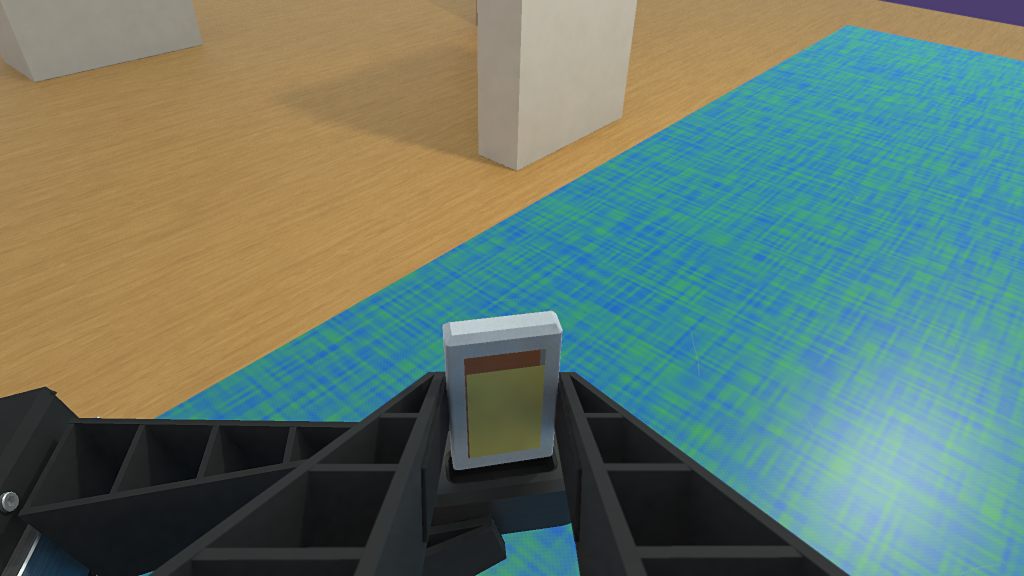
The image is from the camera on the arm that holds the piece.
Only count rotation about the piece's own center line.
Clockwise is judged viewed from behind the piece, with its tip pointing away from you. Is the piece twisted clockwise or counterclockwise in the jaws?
counterclockwise

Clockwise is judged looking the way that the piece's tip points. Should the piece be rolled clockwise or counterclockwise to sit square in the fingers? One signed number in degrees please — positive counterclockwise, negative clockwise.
-10
